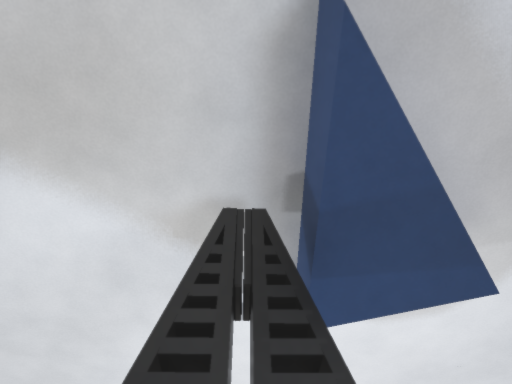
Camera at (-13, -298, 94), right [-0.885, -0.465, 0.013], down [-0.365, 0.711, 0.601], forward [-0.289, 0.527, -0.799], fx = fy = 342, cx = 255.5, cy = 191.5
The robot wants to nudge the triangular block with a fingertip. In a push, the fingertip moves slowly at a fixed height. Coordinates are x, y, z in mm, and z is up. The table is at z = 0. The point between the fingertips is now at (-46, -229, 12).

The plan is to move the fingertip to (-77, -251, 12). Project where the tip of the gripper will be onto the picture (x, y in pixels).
(362, 215)

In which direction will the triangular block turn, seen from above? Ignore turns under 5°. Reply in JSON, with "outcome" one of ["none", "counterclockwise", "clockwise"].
{"outcome": "none"}

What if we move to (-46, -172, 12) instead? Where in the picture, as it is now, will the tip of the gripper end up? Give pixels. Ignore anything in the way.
(182, 317)

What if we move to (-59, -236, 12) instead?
(288, 226)

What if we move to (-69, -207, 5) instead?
(273, 272)

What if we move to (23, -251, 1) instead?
(45, 55)

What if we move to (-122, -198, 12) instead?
(368, 331)
